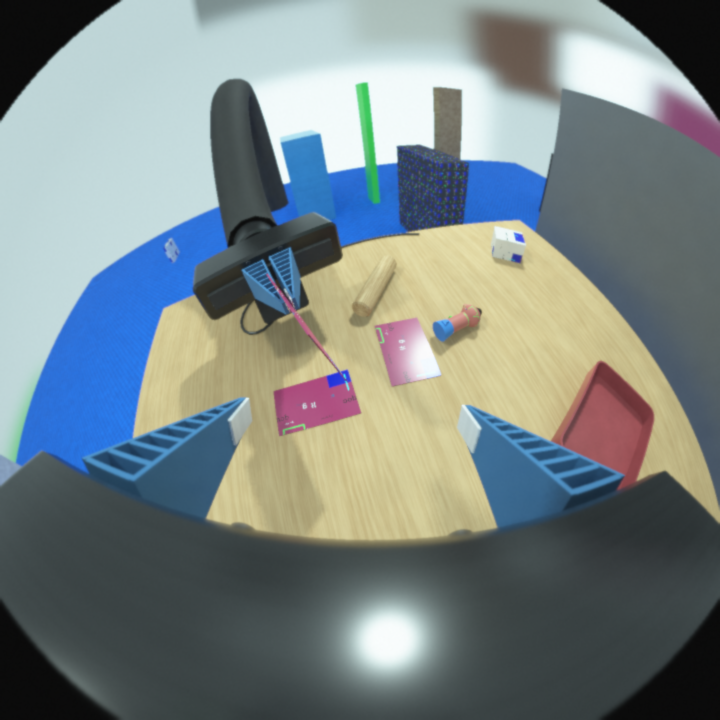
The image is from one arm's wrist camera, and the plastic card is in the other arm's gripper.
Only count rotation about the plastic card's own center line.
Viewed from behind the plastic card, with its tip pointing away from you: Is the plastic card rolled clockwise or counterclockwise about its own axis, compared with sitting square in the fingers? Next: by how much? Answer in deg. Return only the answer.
12° clockwise
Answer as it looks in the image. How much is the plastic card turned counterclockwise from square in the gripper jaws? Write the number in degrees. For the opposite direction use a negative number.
12
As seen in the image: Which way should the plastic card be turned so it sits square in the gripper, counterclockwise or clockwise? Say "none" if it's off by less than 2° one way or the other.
Clockwise
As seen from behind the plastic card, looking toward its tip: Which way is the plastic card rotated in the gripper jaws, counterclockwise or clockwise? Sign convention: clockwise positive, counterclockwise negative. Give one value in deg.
12
